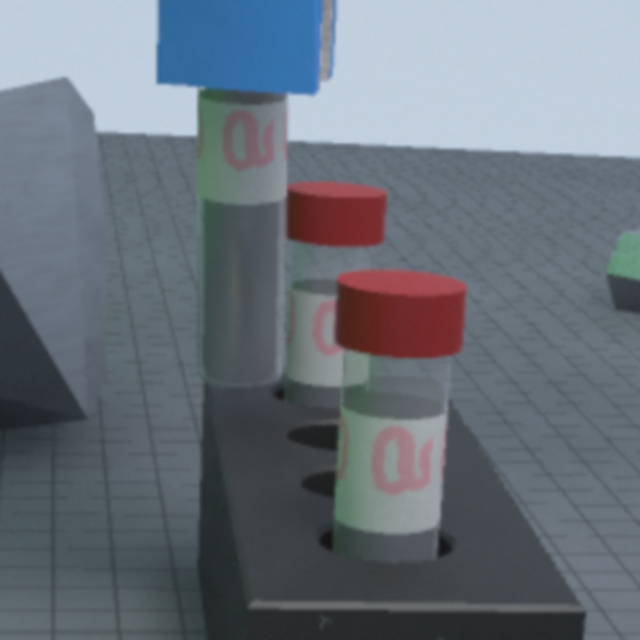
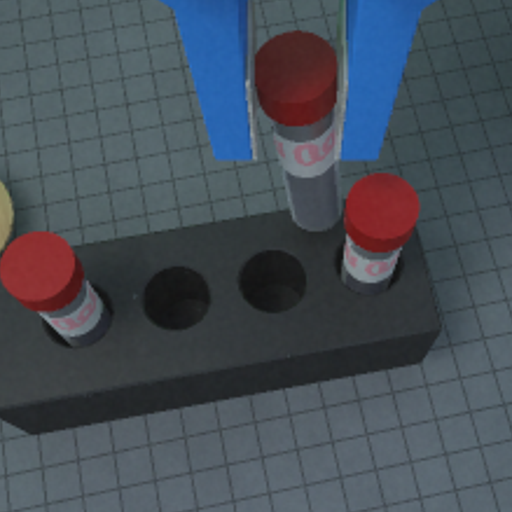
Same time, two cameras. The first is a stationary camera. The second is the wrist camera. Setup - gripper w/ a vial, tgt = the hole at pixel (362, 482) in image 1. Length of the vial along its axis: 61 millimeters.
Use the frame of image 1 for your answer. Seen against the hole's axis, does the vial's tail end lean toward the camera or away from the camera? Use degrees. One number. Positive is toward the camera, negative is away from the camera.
6
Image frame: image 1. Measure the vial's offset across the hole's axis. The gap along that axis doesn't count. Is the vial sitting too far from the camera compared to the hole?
Yes
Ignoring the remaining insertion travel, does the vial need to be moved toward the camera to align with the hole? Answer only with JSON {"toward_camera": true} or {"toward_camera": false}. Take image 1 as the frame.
{"toward_camera": true}
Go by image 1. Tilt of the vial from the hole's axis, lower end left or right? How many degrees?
1 degree right
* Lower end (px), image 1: (239, 378)
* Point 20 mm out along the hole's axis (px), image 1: (370, 346)
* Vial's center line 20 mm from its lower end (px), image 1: (240, 257)
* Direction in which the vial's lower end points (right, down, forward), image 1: [-0.05, 0.91, 0.41]
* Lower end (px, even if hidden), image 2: (316, 209)
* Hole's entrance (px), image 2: (176, 296)
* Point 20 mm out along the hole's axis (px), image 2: (164, 268)
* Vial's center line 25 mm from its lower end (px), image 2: (309, 162)
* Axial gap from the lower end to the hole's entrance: 5.0 mm
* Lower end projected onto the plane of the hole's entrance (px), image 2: (316, 217)
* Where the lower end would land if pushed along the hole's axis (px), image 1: (237, 408)
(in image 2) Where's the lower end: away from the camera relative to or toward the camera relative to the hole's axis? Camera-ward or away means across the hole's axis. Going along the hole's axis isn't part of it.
Away
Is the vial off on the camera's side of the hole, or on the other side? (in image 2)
the other side
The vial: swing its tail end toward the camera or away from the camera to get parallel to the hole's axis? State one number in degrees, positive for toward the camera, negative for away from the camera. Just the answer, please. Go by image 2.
2
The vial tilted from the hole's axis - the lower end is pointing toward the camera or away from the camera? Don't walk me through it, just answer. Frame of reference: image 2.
Toward
